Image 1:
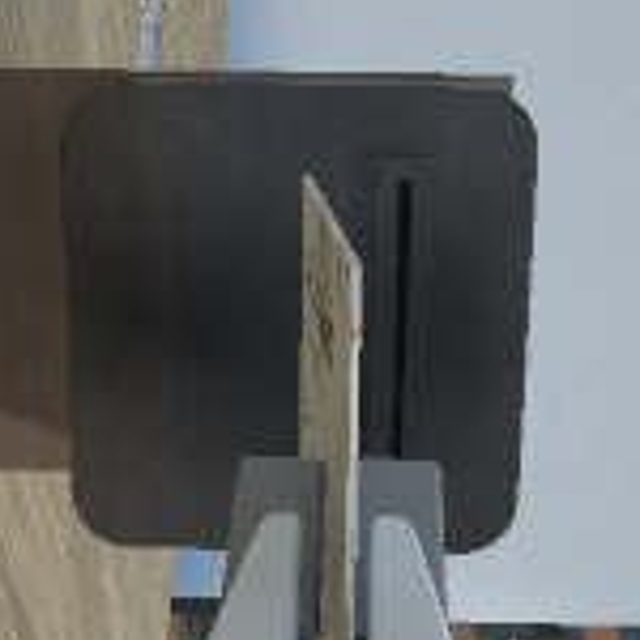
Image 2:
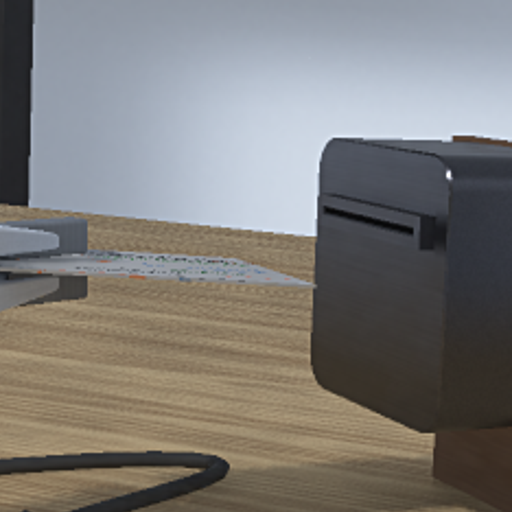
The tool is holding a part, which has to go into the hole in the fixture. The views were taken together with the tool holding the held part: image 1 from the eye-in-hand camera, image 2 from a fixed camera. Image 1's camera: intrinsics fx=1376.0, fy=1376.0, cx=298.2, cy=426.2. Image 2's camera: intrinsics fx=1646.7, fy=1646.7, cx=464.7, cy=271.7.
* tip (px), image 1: (304, 361)
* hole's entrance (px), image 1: (400, 349)
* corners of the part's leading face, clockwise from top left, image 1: (303, 184), (309, 184), (306, 526), (300, 526)
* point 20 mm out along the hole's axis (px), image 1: (405, 377)
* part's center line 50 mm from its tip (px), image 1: (325, 457)
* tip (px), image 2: (274, 272)
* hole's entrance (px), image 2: (365, 220)
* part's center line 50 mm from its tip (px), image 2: (104, 262)
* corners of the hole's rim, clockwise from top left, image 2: (324, 207), (411, 228), (411, 234), (324, 213)
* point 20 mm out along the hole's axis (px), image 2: (303, 220)
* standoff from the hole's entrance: 26.5 mm
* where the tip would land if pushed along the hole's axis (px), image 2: (357, 271)
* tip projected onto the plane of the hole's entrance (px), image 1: (308, 326)
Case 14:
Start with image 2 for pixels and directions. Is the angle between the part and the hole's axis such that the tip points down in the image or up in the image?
down
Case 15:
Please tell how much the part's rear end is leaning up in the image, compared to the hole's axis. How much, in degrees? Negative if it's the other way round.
4
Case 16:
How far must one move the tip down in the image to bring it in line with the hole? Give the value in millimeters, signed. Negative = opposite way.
-14.6
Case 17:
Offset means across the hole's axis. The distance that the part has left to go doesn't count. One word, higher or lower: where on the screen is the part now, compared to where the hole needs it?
lower
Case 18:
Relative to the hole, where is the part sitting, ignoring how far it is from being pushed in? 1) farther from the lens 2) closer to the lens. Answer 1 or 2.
1
